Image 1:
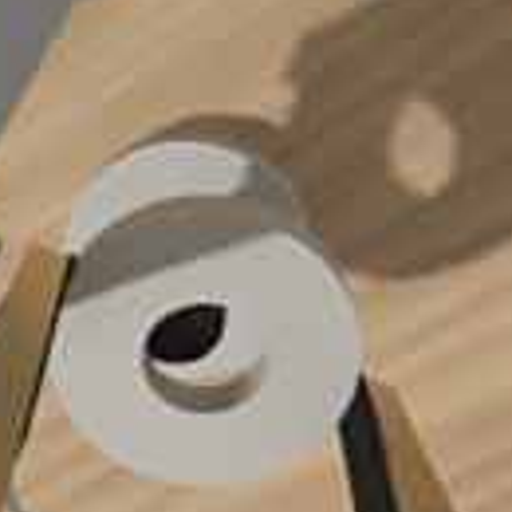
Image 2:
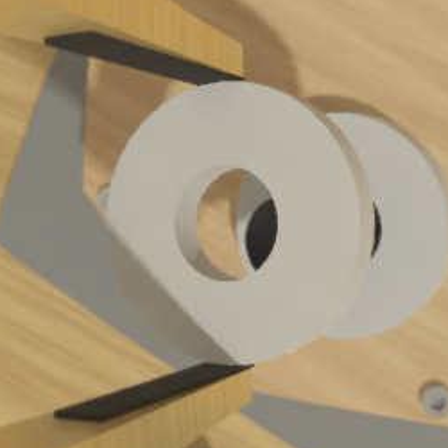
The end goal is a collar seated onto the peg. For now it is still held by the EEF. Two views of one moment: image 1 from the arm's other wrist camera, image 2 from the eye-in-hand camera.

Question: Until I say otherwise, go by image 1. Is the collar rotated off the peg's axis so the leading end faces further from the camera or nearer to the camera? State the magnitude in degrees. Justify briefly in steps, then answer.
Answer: If it were straight, the collar would be seen about 25° from end-on
It's seen about 29° from end-on
Its rear end leans 29 - 25 = 4° further from the camera, so its leading end points nearer to the camera
=> 4° nearer
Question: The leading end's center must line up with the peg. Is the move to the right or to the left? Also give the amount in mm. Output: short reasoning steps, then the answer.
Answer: Leading end at (205, 334), peg at (174, 318)
Gap along the axis ≈ 8.1 mm
Pushed straight on, it lands at (208, 312)
Its miss has a component of 32.8 px to the right
Scale that way ≈ 6.76 px/mm
Offset = 32.8 / 6.76 = 4.9 mm
=> 4.9 mm left
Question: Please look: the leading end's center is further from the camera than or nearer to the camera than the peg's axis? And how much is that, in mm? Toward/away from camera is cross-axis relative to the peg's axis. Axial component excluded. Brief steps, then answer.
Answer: Image 1: leading end at (205, 334), peg at (174, 318)
Image 2: leading end at (244, 222), peg at (287, 243)
Let g be the gap along the axis, d the offset away from image 1's camera, and s the offset to the right in image 1
s ≈ 4.8 mm
In image 1 it looks 1.2 mm out along the axis: 0.41 g + 0.91 d - 0.04 s = 1.2
In image 2 it looks 5.4 mm out along the axis: 0.43 g - 0.9 d - 0.02 s = 5.4
Solving: g = 8.2 mm, d = -2.2 mm
=> 2.2 mm nearer
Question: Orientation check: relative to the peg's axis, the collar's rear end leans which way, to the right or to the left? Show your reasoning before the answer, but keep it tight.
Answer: Leading end at (205, 334)
10 mm back along its center line: (205, 371)
If it were straight, that would be at (199, 366)
The difference has a component of 6.3 px to the right
At about 7.59 px/mm, that's 6.3 / 7.59 = 0.8 mm
Its rear end leans asin(0.8 / 10) = 5° that way, so its leading end points to the left
=> Right
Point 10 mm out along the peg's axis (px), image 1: (167, 346)
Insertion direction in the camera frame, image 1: [0.07, -0.43, 0.90]
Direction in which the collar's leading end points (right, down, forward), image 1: [0.00, -0.50, 0.87]
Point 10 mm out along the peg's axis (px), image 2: (259, 251)
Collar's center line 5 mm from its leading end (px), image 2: (230, 223)
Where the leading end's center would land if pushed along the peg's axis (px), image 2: (267, 217)
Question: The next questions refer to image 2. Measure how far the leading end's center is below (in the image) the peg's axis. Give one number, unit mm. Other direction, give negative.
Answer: -4.8
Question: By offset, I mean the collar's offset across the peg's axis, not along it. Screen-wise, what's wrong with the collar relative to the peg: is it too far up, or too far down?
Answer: It's too far up on the screen.
